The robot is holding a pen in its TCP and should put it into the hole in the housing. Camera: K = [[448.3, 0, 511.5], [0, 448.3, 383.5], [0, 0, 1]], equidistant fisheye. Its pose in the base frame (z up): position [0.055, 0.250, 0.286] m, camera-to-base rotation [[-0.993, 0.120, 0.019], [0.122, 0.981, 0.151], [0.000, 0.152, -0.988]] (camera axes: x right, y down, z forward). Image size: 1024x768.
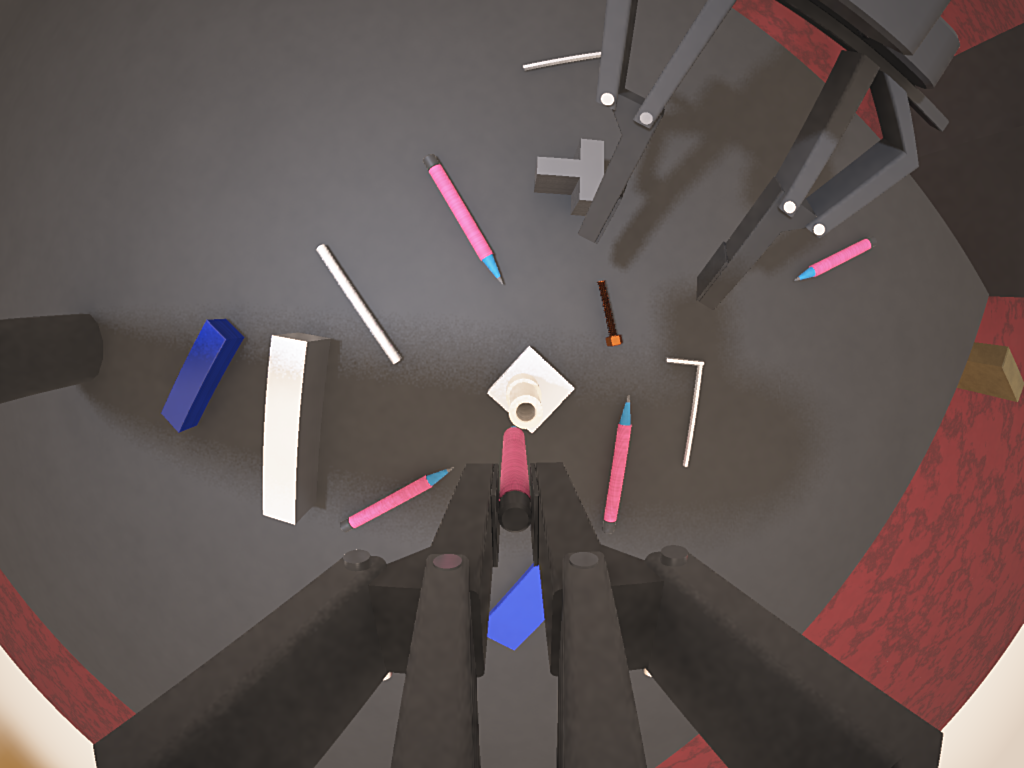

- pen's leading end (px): (513, 425)
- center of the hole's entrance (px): (526, 412)
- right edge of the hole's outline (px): (535, 412)
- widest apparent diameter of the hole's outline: 20 px
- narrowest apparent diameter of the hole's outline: 19 px
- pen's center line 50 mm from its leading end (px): (514, 459)
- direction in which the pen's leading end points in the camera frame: [0.00, -0.15, 0.99]
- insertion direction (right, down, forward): [0.00, -0.15, 0.99]
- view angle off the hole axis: 12°
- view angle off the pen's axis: 14°
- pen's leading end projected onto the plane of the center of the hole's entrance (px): (513, 423)
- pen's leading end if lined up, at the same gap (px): (526, 414)
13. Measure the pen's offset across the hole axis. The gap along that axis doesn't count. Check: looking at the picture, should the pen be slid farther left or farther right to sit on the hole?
Farther right
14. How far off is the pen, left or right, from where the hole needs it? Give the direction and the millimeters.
5.8 mm left
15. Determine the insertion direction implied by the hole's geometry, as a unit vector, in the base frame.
[0.00, 0.00, -1.00]
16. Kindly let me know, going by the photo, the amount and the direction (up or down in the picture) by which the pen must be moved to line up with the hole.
Up, 5.4 mm
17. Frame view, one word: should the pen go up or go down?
up
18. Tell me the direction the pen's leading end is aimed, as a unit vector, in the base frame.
[0.00, 0.00, -1.00]
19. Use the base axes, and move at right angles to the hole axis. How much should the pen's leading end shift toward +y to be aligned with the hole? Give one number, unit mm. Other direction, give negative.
-4.7
